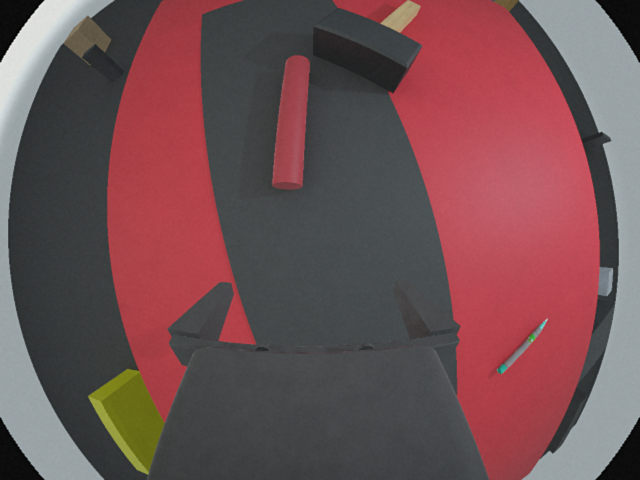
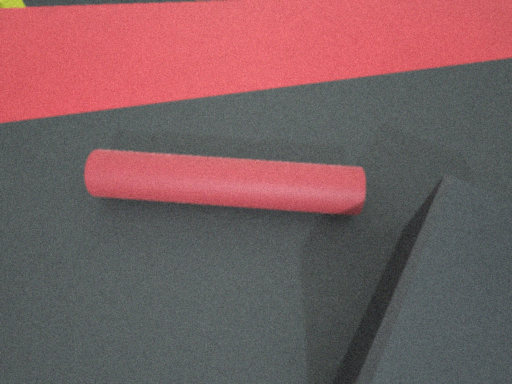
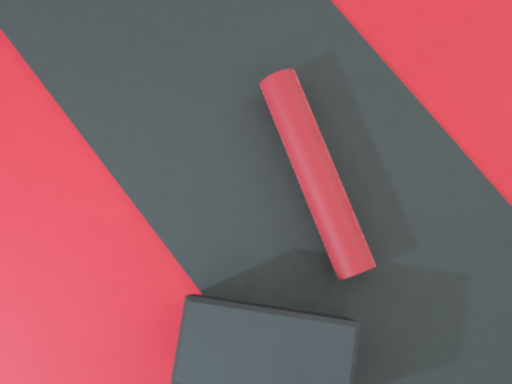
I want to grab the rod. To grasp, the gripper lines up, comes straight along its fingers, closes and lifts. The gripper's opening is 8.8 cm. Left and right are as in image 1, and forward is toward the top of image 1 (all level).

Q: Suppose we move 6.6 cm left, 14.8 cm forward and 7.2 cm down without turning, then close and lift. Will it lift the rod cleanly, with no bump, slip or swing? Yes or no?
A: No

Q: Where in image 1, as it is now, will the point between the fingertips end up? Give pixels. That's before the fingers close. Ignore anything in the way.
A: (245, 113)

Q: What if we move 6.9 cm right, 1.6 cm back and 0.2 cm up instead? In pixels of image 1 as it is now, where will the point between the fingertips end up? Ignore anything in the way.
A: (433, 311)

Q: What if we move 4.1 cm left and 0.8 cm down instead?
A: (241, 285)

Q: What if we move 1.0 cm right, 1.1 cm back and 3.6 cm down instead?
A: (329, 293)

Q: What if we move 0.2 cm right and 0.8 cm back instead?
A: (317, 304)

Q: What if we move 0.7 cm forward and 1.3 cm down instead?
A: (313, 273)

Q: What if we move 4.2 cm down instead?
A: (313, 277)

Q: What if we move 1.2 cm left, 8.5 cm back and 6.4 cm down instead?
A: (300, 366)
